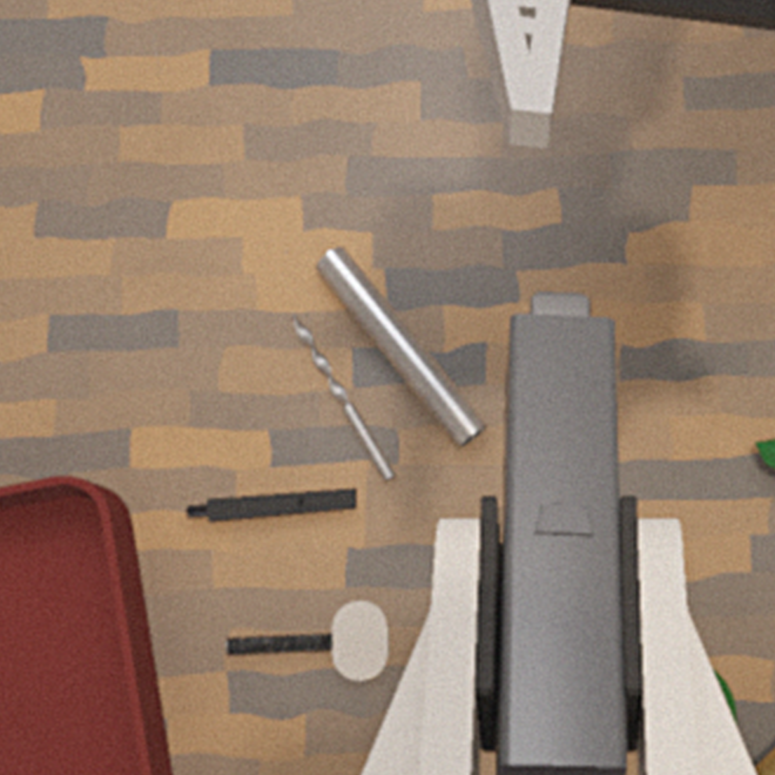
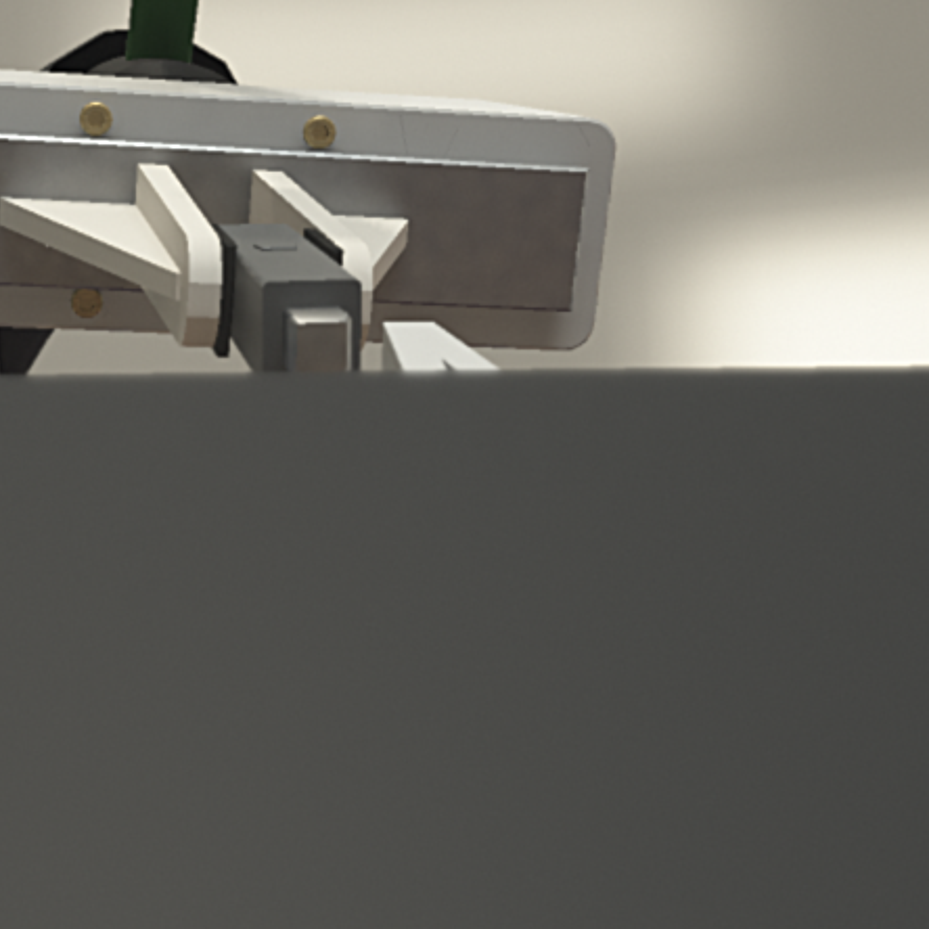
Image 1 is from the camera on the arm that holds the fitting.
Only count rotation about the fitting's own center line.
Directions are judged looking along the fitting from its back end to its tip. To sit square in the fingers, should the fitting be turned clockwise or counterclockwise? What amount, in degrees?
4.4° counterclockwise
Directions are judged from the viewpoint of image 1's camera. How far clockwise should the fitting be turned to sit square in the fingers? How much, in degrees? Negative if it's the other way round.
-4.4
